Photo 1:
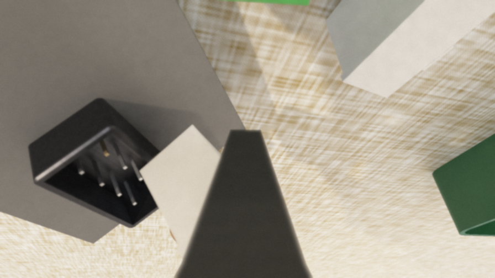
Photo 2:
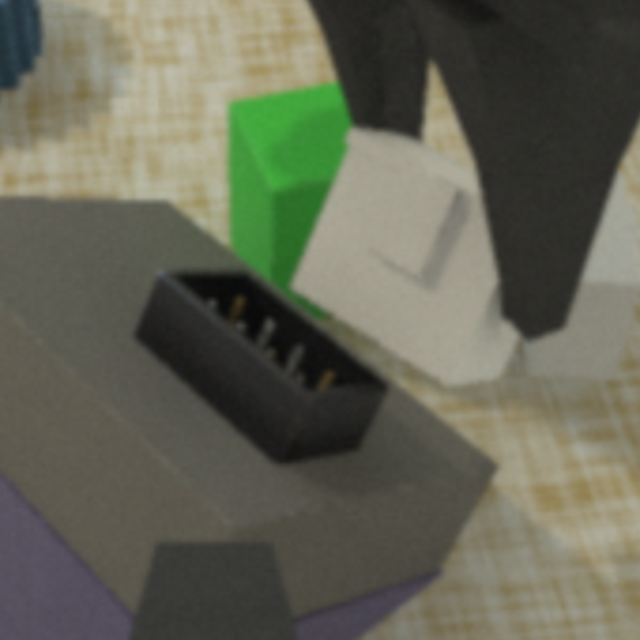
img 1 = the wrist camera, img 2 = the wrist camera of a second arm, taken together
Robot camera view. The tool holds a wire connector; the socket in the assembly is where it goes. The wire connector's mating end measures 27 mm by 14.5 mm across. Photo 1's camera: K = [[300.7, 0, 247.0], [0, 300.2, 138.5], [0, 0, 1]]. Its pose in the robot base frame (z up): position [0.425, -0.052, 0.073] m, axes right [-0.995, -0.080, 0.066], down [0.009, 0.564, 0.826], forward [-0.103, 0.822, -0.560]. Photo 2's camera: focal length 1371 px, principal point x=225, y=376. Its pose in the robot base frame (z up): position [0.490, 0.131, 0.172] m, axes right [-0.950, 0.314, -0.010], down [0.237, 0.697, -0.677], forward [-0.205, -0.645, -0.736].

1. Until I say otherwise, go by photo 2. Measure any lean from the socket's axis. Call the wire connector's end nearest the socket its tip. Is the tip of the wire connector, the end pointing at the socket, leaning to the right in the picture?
Yes
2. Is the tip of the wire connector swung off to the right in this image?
Yes.
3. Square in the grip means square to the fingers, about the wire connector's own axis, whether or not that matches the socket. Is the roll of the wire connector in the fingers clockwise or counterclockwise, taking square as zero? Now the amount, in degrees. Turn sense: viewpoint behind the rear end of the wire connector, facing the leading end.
Counterclockwise, 25°
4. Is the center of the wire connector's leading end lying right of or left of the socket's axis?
Right
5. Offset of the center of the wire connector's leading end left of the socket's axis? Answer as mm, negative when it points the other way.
-14.6
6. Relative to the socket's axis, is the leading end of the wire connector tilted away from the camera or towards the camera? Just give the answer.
Towards
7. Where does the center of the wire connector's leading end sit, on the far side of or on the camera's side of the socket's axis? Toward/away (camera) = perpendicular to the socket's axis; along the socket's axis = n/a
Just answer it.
Far side
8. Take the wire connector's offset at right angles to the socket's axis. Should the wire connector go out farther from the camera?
No
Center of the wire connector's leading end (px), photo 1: x=198, y=174
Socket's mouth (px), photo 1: x=124, y=186
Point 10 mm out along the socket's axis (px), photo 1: x=138, y=220
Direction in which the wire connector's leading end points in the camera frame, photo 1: [-0.55, -0.54, 0.64]
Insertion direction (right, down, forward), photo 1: [-0.53, -0.61, 0.59]
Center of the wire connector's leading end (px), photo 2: x=393, y=334
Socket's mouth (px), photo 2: x=274, y=327
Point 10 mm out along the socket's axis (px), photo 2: x=304, y=262
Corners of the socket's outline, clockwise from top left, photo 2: x=169, y=274, x=244, y=271, x=381, y=381, x=309, y=391
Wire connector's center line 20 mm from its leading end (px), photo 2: x=454, y=199
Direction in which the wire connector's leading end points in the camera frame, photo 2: [-0.36, 0.87, 0.35]
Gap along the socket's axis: 3.5 mm
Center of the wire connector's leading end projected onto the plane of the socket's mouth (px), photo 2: x=382, y=355
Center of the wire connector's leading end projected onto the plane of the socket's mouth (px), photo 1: x=192, y=164
